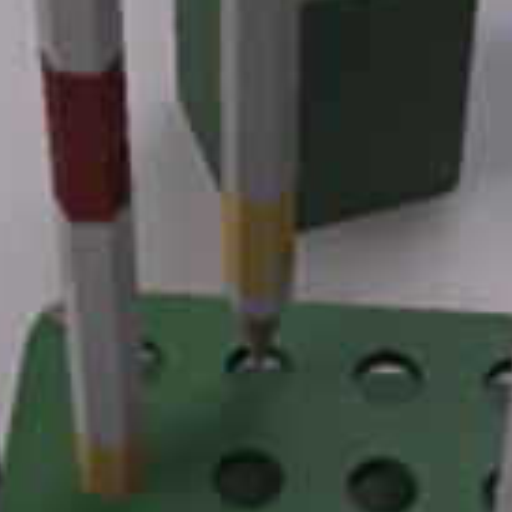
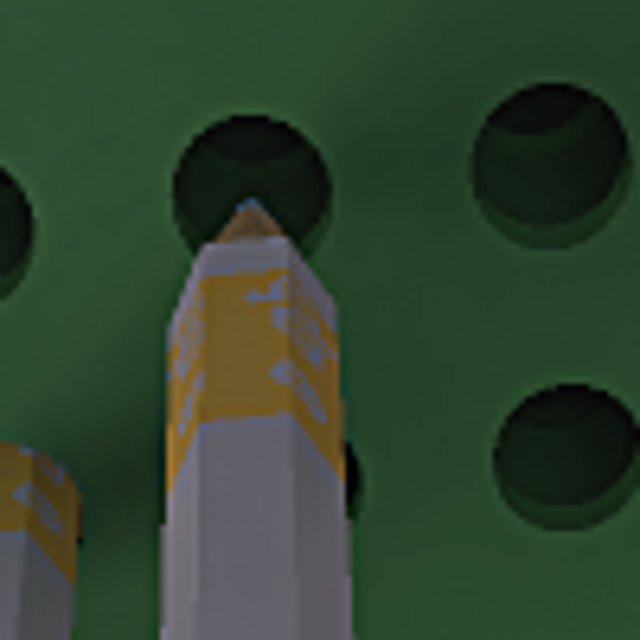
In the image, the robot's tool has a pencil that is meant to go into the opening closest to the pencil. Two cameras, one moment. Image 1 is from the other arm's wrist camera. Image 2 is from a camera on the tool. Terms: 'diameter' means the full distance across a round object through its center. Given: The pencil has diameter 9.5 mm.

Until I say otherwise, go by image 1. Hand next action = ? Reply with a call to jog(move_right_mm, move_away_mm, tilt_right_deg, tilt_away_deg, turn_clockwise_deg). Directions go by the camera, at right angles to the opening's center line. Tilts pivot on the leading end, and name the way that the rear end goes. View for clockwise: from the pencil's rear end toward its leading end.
jog(0.0, 0.0, 0, 0, 0)
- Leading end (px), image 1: [258, 366]
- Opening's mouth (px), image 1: [258, 370]
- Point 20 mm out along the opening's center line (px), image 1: [259, 280]
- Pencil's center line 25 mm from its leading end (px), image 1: [259, 251]
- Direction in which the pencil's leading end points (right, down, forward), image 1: [-0.03, 0.69, 0.73]
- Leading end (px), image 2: [252, 205]
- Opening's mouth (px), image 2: [252, 199]
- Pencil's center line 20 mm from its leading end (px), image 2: [253, 341]
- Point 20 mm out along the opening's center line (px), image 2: [253, 333]
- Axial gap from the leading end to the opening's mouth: 1.0 mm
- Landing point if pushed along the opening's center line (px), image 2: [252, 199]
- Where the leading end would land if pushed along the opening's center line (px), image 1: [258, 370]
